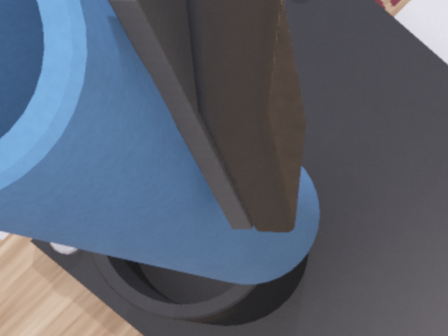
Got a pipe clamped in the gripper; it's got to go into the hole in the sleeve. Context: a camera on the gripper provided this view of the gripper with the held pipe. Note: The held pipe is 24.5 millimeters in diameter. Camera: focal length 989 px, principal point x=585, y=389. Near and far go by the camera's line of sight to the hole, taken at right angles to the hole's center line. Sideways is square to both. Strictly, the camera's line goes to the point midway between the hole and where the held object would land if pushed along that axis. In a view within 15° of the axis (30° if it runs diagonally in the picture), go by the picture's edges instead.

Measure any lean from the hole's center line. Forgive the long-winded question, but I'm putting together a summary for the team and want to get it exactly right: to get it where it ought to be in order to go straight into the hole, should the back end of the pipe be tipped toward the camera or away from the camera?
Away

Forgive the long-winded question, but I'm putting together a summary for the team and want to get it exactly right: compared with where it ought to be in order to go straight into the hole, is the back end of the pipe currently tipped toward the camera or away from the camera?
Toward

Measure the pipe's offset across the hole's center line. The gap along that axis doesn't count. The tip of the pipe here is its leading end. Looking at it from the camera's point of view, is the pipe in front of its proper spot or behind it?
front

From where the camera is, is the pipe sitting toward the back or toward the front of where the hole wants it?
front

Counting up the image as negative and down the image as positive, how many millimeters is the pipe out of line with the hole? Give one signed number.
-7 mm

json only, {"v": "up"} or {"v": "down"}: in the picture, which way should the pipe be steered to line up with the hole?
{"v": "down"}
